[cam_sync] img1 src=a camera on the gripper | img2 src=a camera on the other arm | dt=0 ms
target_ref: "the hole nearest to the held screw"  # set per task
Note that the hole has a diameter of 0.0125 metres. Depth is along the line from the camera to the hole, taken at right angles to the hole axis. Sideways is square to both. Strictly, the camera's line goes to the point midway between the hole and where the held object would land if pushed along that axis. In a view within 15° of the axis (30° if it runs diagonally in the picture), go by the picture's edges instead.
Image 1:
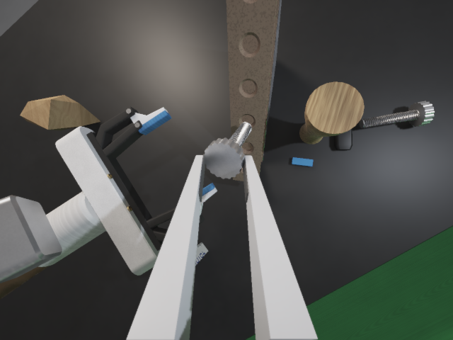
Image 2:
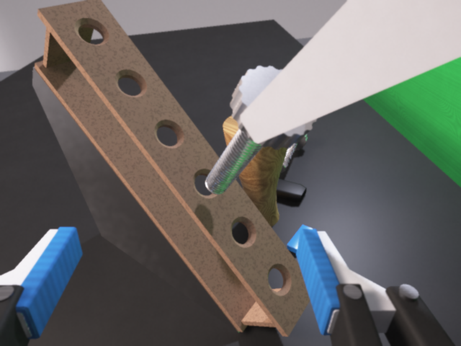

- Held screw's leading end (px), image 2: (216, 184)
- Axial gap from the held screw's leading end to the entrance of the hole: 6.4 mm
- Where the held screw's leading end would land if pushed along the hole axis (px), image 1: (246, 124)
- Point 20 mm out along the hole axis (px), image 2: (226, 170)
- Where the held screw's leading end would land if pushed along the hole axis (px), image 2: (210, 188)
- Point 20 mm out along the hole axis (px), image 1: (243, 132)
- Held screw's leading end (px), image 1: (245, 127)
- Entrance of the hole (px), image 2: (206, 183)

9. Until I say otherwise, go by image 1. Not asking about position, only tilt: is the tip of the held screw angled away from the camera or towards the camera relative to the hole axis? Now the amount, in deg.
9.5° away
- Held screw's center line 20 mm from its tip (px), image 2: (229, 166)
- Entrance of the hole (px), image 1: (247, 121)

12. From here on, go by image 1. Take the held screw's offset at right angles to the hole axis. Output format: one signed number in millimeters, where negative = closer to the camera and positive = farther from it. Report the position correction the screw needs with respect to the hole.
-3.0

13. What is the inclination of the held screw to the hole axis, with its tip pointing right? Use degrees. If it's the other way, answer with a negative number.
7.3

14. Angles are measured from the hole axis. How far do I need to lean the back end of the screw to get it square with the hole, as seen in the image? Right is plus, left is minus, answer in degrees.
7.3°
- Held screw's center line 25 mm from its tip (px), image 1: (239, 137)

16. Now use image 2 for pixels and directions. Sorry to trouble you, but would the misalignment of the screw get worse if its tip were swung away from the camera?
Yes

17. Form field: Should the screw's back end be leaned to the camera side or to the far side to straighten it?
The back end should be leaned 5.7° to the far side.

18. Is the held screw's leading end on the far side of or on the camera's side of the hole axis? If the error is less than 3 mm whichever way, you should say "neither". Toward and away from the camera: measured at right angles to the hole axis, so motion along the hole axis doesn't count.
neither
